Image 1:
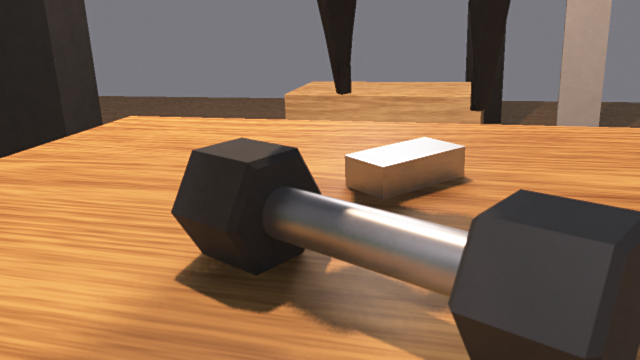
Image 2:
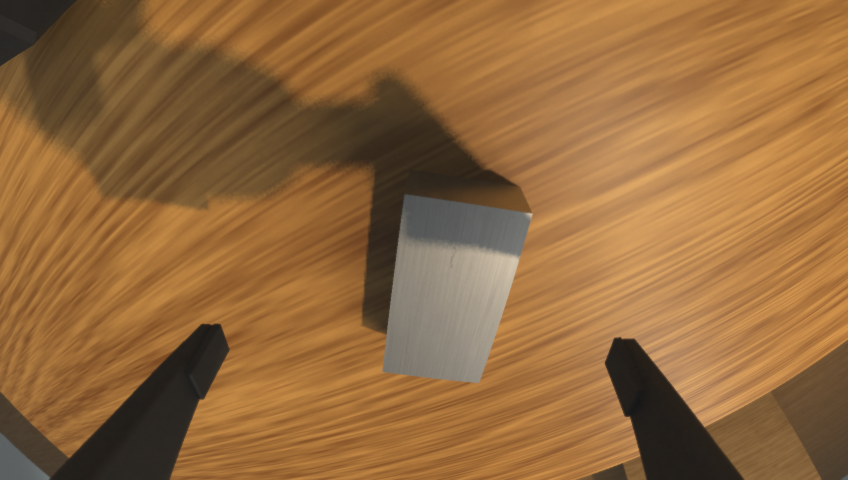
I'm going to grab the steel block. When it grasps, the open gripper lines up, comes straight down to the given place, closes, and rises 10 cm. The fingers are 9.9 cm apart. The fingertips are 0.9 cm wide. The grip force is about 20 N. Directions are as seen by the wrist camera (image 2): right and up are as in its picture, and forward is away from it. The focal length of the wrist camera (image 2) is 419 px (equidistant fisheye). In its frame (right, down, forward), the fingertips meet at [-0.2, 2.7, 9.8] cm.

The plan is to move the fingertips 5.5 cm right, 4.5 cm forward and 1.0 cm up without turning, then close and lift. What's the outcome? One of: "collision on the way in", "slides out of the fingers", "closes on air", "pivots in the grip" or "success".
collision on the way in
